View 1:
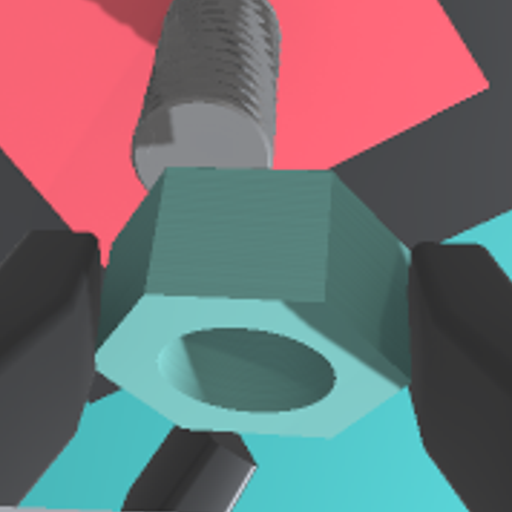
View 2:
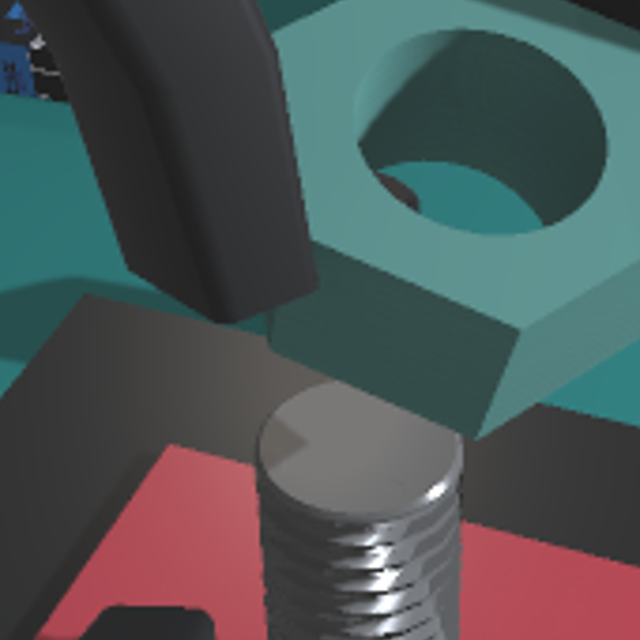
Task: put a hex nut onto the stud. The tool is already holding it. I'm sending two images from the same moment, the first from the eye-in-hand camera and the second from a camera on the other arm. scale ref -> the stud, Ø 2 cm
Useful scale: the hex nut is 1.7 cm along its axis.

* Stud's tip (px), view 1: [201, 160]
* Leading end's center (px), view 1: [259, 247]
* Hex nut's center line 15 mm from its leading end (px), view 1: [247, 356]
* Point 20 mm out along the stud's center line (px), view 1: [187, 248]
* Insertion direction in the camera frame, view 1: [0.09, -0.53, 0.85]
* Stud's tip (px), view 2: [358, 443]
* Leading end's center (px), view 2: [441, 254]
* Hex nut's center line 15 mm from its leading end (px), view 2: [476, 144]
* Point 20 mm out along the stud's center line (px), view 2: [353, 269]
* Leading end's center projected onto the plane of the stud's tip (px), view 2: [438, 410]
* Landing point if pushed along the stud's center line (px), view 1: [264, 167]

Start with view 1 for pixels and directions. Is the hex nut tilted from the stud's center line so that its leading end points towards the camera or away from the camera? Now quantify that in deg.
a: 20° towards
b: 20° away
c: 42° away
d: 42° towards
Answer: a

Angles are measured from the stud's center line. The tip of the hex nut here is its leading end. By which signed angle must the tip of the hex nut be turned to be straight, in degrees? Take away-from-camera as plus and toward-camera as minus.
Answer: +20°

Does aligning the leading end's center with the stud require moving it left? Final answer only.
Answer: Yes
